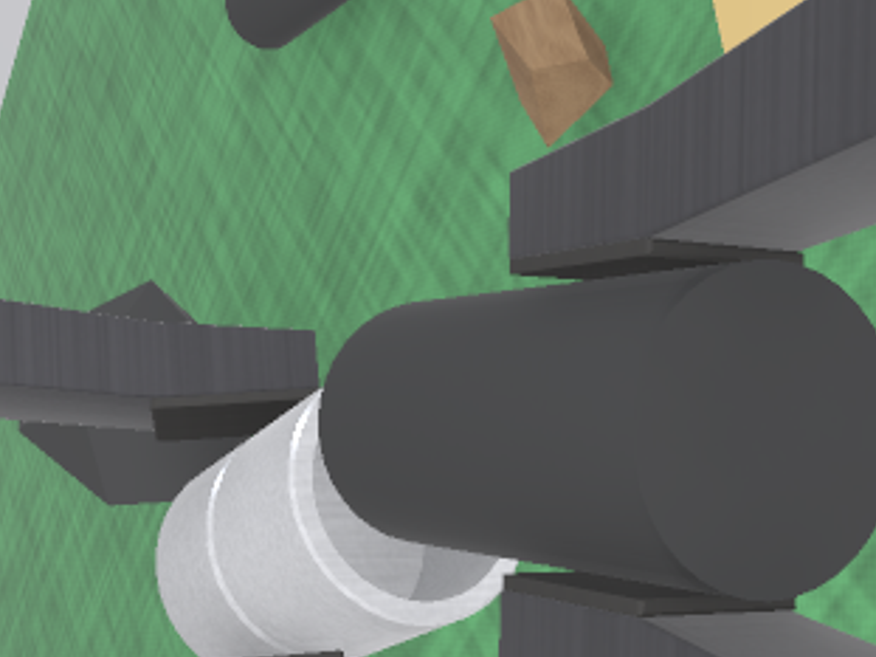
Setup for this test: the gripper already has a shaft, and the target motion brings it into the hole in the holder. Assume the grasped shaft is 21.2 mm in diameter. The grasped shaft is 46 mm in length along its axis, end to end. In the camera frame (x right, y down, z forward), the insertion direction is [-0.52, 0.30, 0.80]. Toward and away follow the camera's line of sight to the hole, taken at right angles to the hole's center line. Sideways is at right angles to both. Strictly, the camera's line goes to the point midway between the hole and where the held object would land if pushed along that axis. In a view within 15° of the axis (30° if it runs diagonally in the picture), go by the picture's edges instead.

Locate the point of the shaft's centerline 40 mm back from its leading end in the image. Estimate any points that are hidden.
[709, 428]
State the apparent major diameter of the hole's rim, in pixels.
228 px
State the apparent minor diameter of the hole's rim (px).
189 px
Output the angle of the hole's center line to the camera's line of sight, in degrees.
33.5°
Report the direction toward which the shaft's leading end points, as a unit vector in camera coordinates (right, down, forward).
[-0.48, 0.00, 0.88]
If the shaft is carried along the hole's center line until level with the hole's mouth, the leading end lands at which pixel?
[364, 461]
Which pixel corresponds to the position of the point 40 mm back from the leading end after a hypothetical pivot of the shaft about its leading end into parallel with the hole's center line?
[722, 247]
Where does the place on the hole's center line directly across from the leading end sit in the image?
[482, 452]
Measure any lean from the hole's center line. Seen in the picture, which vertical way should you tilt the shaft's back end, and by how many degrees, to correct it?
Up, 14.5°
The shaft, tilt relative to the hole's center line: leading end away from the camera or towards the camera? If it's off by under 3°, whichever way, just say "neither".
away
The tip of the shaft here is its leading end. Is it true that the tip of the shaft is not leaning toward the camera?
Yes
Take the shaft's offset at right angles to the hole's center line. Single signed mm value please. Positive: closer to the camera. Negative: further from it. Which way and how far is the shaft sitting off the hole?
3.4
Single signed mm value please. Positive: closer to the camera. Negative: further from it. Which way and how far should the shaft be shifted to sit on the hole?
-3.4
